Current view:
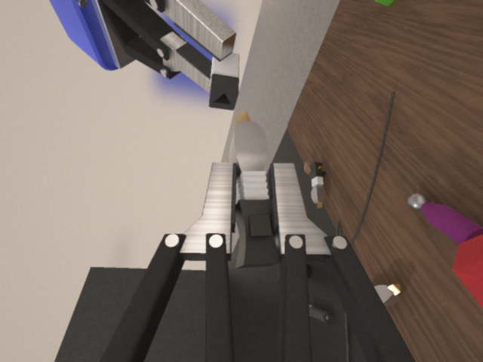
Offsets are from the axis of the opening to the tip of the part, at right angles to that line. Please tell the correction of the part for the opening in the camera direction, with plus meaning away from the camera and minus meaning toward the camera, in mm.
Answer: -10.2 mm

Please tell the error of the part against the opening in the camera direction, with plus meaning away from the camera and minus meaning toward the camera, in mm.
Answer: +10.2 mm

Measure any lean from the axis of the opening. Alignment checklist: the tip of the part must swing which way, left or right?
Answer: right

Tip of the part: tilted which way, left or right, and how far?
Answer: 5° to the left

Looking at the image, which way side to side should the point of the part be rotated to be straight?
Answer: Right

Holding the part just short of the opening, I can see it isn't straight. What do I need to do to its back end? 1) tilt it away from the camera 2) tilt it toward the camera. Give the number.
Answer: 1

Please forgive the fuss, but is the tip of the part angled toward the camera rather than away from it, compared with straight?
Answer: No

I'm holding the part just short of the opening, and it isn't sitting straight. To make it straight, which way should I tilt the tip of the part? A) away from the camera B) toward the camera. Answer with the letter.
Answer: B

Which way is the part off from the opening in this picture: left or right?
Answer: right

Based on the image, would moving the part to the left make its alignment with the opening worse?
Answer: No
